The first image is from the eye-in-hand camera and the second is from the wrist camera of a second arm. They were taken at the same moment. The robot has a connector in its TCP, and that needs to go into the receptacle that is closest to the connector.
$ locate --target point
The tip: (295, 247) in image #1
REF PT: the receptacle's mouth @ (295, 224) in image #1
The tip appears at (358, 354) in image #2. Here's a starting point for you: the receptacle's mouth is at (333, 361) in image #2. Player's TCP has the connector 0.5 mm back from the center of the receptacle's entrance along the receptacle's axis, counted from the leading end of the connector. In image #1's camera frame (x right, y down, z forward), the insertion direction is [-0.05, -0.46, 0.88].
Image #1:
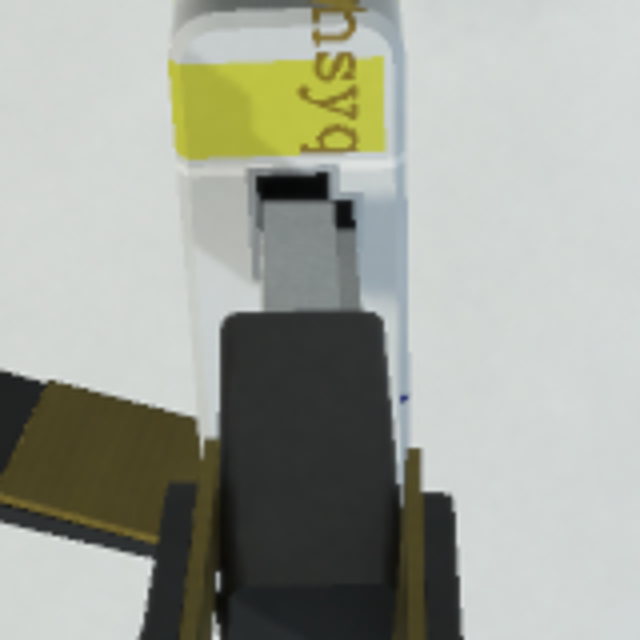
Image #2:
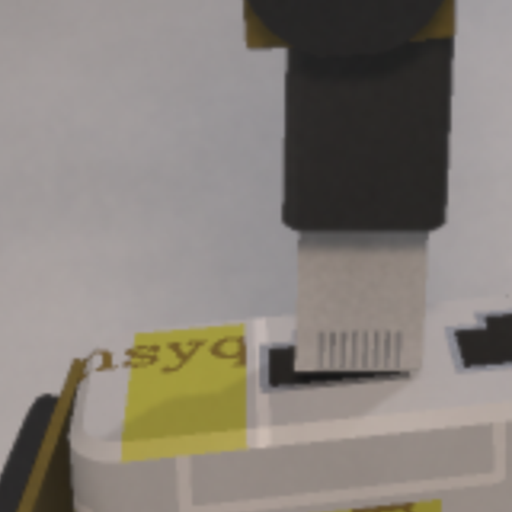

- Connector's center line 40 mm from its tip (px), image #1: (309, 614)
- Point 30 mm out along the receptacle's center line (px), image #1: (297, 465)
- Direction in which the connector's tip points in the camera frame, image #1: [-0.07, -0.51, 0.86]
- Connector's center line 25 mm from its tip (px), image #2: (367, 98)
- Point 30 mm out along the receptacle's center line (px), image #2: (324, 54)
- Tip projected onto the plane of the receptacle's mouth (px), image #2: (358, 359)
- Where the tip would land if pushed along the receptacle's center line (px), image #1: (295, 244)

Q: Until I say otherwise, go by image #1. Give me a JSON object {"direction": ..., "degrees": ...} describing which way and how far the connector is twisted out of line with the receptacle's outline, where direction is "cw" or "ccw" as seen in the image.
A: {"direction": "cw", "degrees": 4}

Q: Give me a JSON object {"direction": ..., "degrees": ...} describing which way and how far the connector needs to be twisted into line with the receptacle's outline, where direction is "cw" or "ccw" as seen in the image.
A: {"direction": "ccw", "degrees": 4}

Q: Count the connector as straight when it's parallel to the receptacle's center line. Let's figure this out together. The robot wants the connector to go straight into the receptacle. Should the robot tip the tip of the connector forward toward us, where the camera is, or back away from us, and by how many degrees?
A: Back away from us, 3 degrees.

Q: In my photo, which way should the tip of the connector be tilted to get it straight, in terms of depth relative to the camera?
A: Away from the camera

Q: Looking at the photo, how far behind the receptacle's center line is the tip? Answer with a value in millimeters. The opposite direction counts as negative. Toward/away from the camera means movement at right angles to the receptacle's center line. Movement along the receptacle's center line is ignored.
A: 2

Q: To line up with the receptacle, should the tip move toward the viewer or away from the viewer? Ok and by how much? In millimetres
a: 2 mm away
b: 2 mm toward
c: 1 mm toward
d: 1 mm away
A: b

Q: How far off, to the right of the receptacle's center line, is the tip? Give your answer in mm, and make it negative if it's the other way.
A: 0
